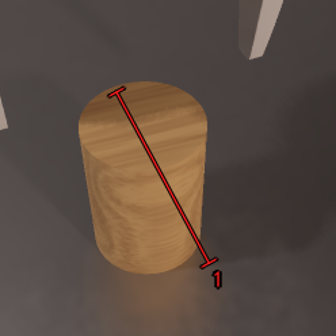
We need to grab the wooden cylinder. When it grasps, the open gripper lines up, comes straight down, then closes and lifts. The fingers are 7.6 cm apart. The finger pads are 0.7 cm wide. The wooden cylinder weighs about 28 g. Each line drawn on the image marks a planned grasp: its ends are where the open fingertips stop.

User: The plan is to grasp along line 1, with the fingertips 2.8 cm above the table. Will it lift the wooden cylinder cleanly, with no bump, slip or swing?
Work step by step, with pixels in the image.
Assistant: Open fingertips: [116, 92] and [209, 263]
Way in: clear.
The fingers overlap it by 1.9 cm from their tips.
Width at the pads: 3.5 cm
Once gripped, the pads press on it head-on.
Weight: about 28 g
Center of mass: [145, 182], 0.4 cm horizontally from the middle of where it's gripped
The pads can hold that.
Answer: Yes.
